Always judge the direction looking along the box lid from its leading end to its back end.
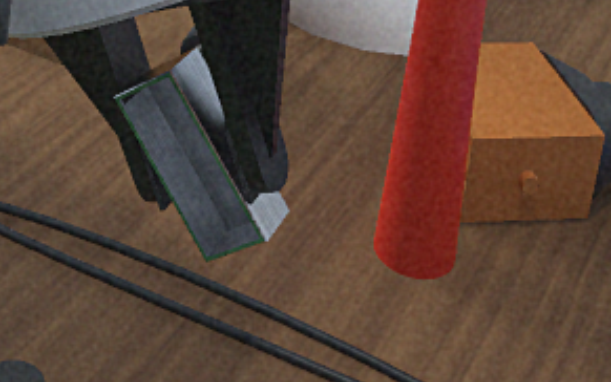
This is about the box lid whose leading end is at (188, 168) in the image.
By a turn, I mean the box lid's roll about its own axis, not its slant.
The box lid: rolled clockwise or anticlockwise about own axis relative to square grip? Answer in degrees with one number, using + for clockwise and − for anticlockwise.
-14
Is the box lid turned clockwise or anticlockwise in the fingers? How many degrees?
14 degrees anticlockwise
